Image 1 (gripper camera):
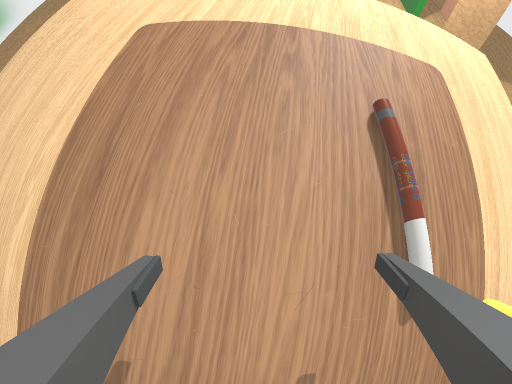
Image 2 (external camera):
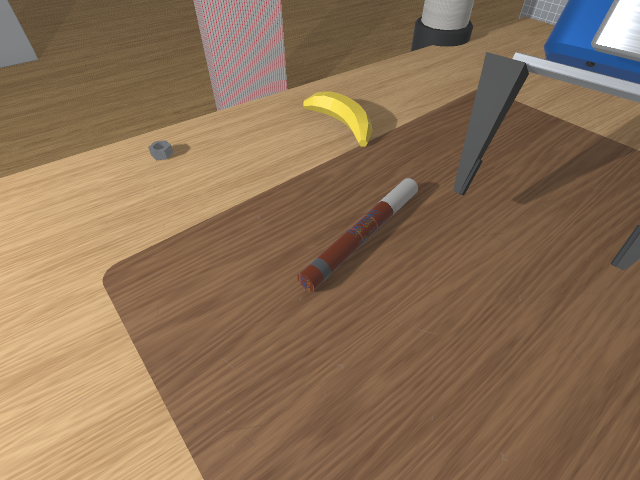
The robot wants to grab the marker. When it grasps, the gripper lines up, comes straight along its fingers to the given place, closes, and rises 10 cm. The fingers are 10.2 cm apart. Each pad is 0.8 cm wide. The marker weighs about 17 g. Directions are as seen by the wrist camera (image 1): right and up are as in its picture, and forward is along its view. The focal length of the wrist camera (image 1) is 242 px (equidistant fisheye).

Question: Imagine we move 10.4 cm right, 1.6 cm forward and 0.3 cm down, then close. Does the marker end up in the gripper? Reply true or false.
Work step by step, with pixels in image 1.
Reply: Open fingertips: [365, 257] and [478, 241]
Their height above the table: 2.0 cm
Way in: clear.
Between the pads: nothing. They close 0.2 cm short of it.
Answer: false

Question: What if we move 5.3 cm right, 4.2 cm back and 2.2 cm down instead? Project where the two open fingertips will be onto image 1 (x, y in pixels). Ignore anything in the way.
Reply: [285, 367] and [495, 310]

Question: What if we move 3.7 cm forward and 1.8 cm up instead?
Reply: [183, 216] and [349, 215]
